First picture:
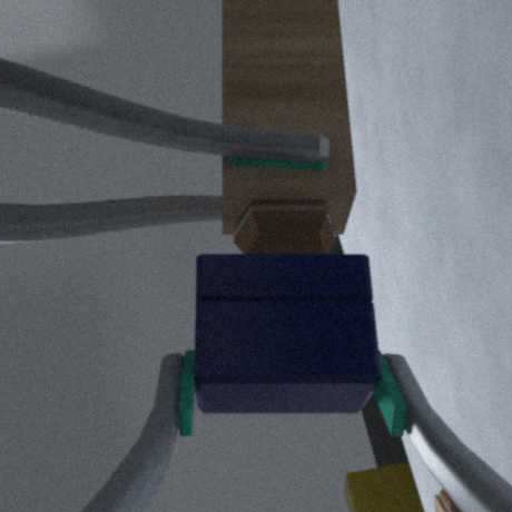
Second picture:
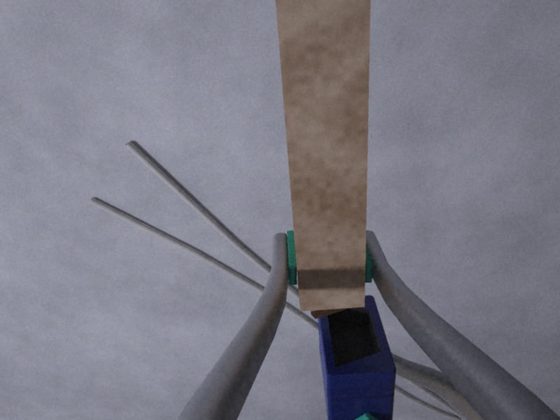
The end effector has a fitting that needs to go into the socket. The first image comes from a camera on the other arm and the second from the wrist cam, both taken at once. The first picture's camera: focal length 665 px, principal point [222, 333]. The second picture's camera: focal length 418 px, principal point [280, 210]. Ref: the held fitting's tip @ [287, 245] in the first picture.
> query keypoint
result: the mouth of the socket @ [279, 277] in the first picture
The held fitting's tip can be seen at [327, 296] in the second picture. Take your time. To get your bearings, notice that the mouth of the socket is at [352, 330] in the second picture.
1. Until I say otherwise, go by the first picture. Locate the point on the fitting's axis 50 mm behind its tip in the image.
[279, 61]
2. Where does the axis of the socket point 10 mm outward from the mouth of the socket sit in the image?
[277, 232]
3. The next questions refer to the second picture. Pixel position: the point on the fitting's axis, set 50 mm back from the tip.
[321, 126]
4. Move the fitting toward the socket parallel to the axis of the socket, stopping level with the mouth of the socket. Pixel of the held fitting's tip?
[328, 325]
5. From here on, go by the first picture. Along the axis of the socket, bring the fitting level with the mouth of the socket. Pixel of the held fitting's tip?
[289, 294]
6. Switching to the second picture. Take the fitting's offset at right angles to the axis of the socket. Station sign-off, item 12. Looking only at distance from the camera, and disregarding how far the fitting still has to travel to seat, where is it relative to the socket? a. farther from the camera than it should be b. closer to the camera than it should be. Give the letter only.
a
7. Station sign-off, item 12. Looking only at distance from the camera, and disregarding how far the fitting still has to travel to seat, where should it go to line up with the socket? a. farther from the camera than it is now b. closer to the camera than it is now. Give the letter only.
b
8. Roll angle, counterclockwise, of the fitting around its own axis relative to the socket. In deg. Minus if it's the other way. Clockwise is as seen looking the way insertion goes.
0
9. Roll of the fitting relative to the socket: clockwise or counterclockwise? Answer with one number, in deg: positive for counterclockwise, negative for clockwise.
0
